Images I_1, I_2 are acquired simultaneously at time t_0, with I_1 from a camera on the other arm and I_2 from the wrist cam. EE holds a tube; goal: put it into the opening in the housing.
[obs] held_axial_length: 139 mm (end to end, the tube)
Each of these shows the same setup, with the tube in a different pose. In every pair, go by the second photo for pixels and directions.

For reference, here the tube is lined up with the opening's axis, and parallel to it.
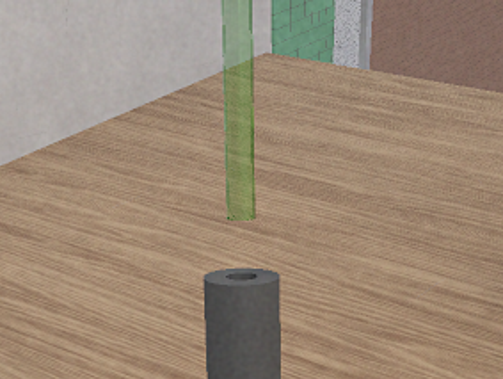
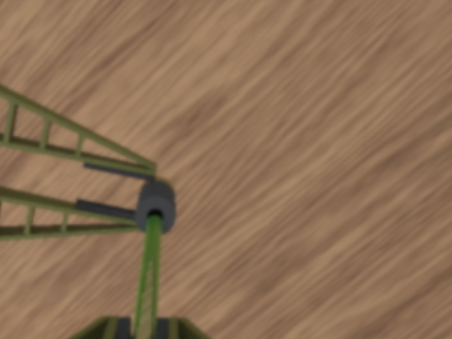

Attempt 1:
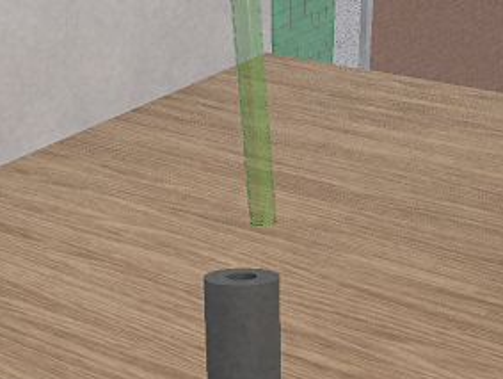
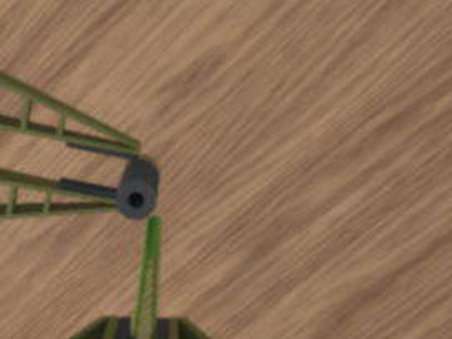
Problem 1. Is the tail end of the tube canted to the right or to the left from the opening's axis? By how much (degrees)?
0°
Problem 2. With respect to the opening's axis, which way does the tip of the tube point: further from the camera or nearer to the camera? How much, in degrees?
Further, 4°
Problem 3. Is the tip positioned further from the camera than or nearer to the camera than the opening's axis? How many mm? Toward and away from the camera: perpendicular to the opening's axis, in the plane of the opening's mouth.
Further, 4.1 mm

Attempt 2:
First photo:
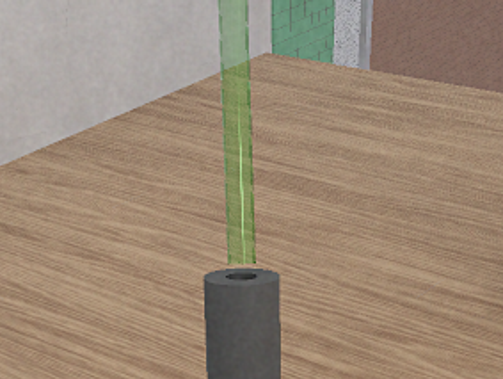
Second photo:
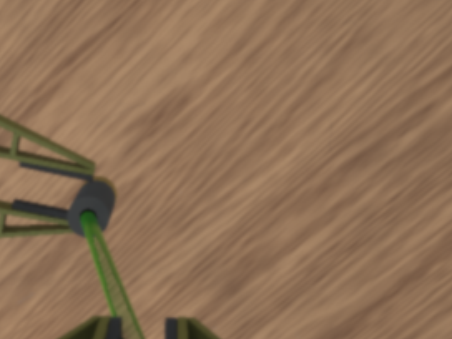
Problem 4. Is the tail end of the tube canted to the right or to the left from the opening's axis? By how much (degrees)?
Right, 10°
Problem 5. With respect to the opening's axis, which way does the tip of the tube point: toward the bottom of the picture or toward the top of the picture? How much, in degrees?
Up, 1°
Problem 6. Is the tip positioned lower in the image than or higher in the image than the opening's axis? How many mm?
Lower, 0.1 mm

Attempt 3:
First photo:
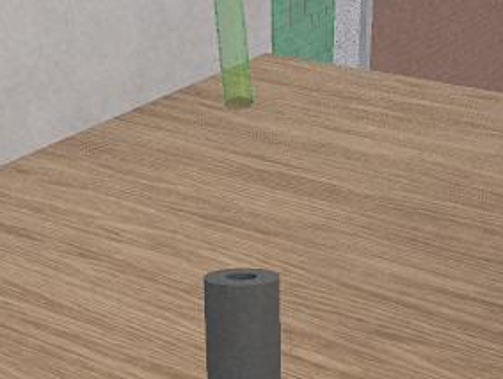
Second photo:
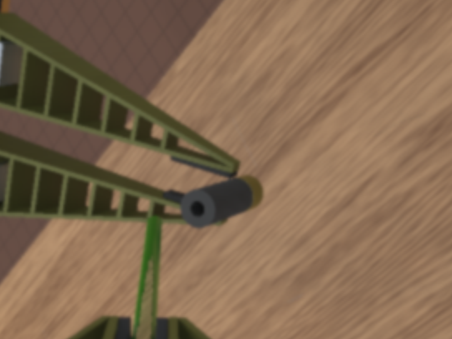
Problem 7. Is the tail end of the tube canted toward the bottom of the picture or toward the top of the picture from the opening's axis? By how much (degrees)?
Down, 11°
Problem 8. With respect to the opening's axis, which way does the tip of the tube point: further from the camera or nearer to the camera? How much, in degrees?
Further, 28°
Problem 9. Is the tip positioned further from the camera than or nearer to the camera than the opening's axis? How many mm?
0.0 mm

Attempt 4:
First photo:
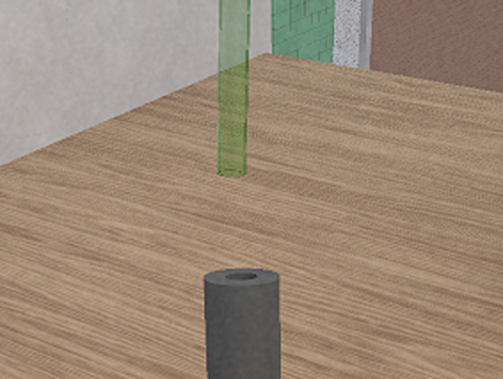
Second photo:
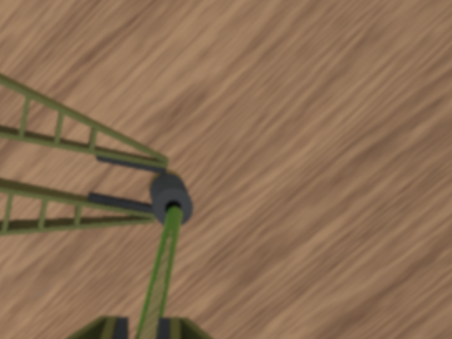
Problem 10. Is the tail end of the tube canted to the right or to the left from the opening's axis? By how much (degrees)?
Left, 7°
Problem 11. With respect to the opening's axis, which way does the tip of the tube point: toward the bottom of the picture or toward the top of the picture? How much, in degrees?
Up, 1°
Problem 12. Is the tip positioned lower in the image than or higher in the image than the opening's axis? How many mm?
Higher, 1.6 mm

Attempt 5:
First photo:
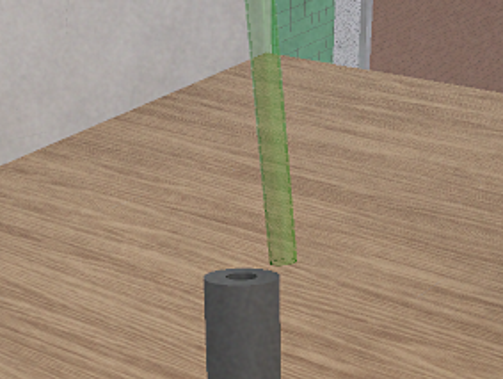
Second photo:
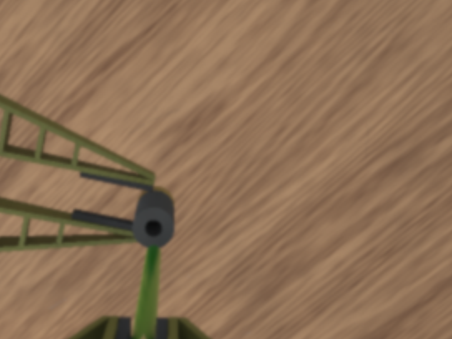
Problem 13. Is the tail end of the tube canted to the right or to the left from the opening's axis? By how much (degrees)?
0°
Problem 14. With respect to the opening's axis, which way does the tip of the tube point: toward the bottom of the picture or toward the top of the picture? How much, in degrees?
Down, 5°
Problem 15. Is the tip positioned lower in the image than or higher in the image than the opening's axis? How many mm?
Lower, 7.6 mm
